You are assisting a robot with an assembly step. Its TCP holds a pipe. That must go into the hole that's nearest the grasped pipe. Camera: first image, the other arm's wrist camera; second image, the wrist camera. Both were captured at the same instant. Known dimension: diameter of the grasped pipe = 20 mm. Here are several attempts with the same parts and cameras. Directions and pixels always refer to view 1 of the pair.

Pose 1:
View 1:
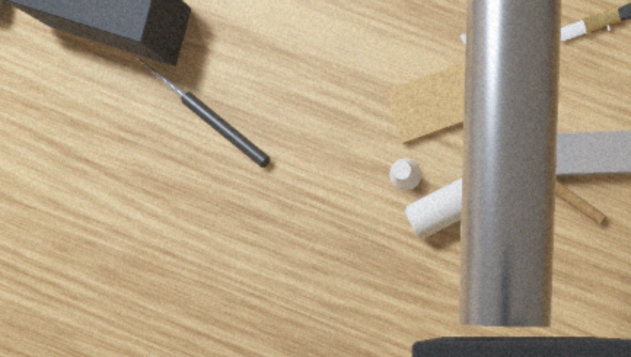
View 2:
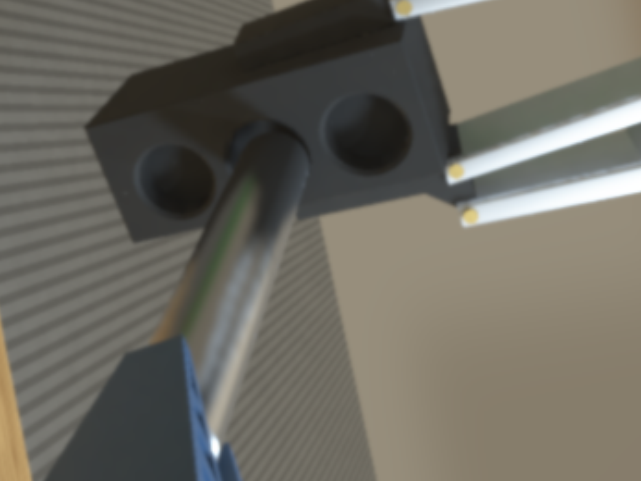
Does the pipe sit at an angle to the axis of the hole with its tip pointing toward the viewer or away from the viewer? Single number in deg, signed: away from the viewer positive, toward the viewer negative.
2.0
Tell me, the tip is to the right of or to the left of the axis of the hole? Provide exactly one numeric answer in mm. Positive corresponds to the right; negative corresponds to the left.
-1
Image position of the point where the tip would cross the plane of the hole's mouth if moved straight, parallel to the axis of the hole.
[504, 338]
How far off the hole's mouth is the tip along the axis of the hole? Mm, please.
3 mm

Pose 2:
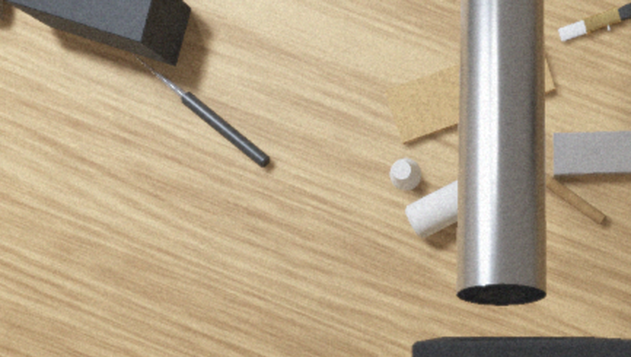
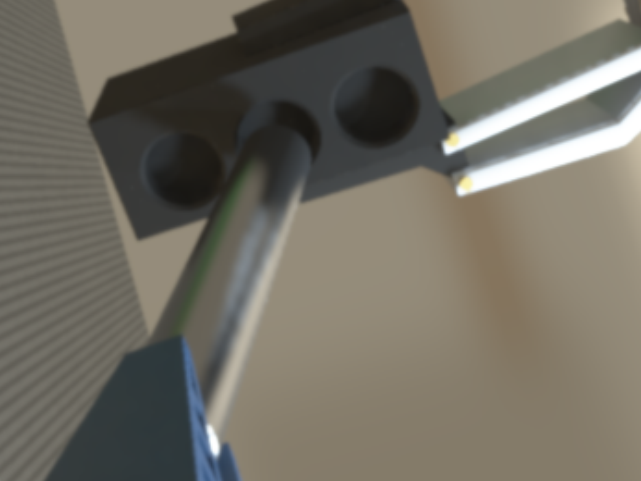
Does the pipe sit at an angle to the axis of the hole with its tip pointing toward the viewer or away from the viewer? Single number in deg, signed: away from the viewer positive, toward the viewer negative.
-11.2
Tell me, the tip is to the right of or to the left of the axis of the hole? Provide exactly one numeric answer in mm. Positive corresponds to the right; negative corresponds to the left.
-2
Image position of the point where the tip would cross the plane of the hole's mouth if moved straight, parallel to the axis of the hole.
[501, 338]
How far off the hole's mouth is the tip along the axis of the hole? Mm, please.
9 mm

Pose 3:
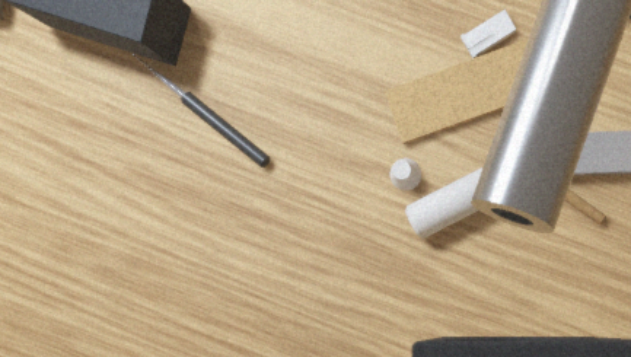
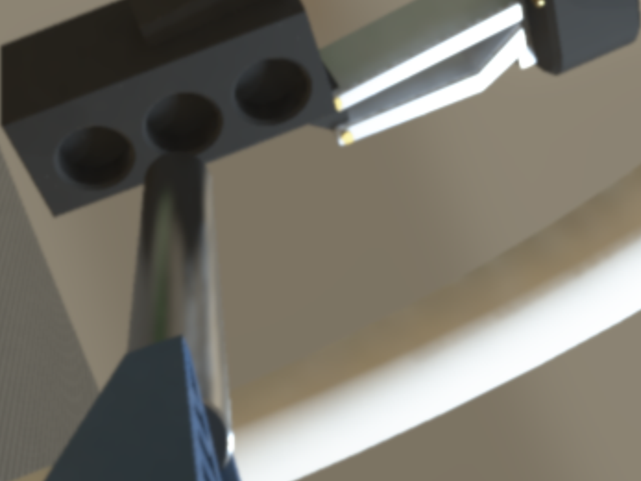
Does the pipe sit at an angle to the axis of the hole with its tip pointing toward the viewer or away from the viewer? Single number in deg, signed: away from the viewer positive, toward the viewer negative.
-2.5
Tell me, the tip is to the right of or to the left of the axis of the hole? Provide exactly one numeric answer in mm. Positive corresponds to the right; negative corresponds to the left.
0
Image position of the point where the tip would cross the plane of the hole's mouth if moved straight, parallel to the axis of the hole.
[512, 337]
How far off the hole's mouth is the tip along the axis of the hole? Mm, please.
27 mm

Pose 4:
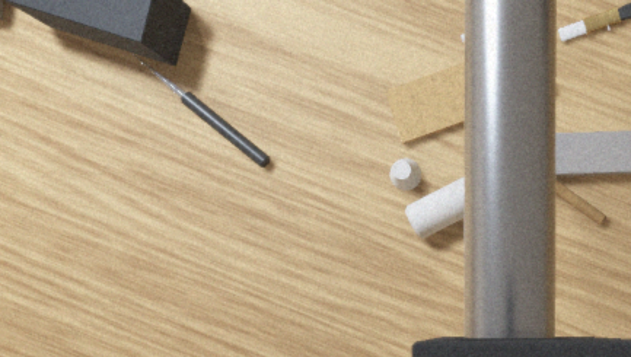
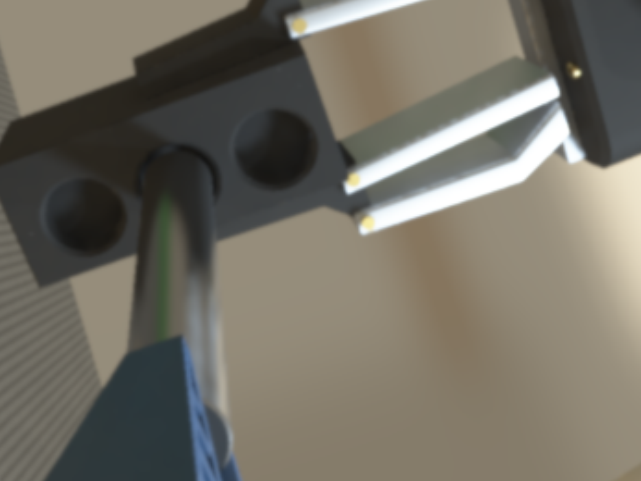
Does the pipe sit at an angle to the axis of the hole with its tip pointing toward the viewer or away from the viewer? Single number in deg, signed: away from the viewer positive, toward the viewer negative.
0.0
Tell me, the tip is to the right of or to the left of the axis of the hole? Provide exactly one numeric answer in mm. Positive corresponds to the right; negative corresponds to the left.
0
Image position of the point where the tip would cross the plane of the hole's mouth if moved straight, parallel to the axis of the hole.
[509, 338]
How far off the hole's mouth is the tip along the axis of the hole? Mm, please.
0 mm

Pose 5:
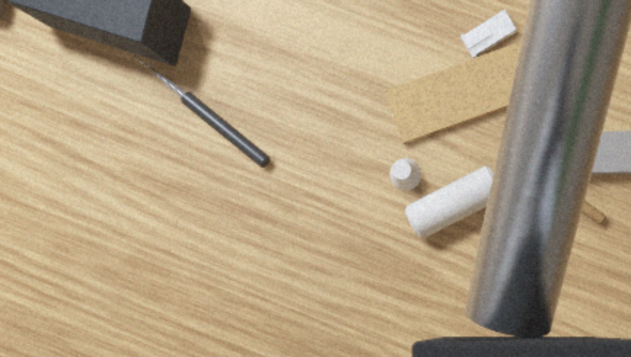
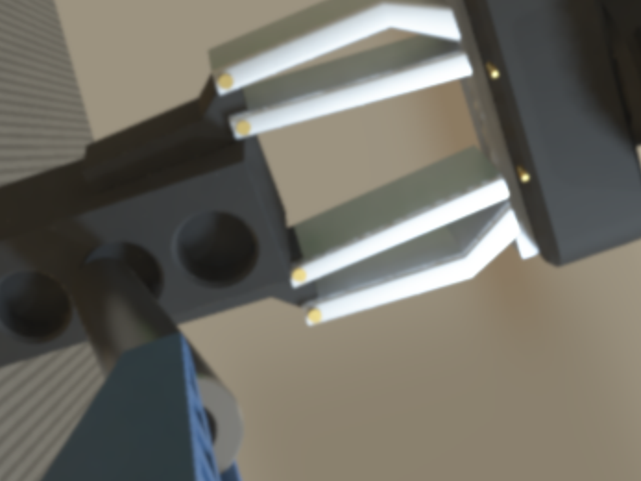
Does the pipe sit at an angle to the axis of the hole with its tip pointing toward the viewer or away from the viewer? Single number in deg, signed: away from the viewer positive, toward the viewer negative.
19.6
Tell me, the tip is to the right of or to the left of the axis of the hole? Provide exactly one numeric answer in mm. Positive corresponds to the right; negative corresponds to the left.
0
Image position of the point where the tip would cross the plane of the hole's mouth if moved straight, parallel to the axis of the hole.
[507, 337]
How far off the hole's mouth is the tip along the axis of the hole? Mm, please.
4 mm
